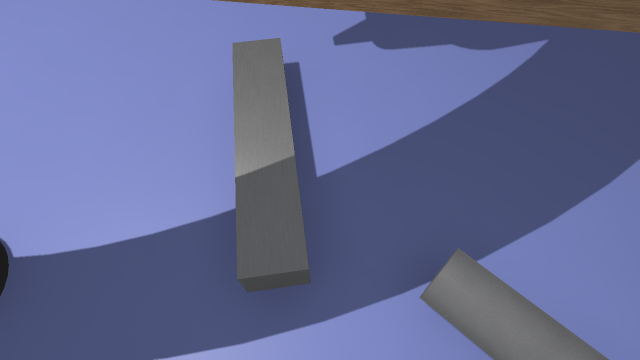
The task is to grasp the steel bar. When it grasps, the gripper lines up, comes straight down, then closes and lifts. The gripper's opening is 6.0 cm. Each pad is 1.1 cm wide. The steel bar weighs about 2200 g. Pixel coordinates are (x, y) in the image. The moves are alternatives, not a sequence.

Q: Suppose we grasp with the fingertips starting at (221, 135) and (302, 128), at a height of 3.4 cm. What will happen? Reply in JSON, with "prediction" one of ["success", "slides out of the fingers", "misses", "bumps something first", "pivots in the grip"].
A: {"prediction": "misses"}

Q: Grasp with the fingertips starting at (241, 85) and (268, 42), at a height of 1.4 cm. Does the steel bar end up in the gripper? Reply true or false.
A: false

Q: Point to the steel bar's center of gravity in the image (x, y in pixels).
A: (266, 146)
